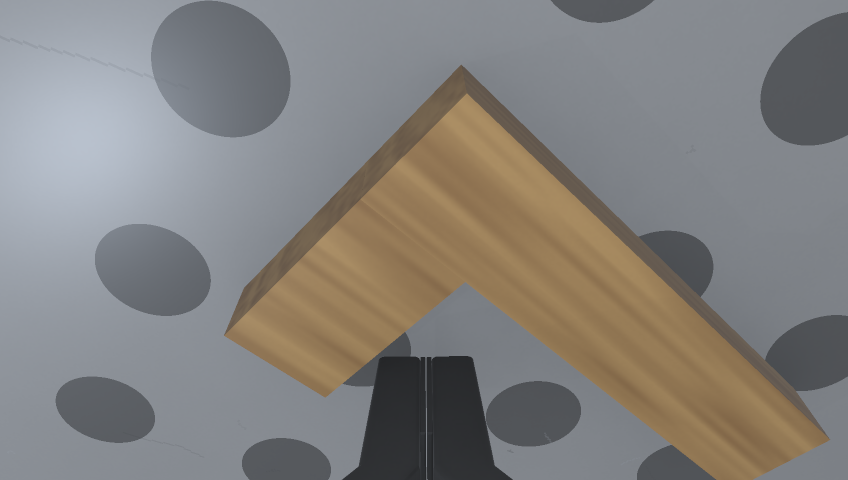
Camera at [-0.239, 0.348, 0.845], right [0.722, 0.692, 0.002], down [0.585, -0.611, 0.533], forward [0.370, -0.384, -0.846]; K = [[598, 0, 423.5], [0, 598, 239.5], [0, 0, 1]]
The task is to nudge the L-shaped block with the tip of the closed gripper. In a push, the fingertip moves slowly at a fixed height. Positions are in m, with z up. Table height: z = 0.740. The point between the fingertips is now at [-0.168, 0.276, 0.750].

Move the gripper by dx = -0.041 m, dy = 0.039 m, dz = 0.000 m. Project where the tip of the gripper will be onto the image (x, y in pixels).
[413, 162]

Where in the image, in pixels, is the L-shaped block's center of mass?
[547, 304]

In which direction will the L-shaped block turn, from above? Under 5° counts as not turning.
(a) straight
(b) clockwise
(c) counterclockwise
b

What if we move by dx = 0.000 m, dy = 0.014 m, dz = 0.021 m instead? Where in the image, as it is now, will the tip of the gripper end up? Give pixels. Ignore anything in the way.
[479, 440]
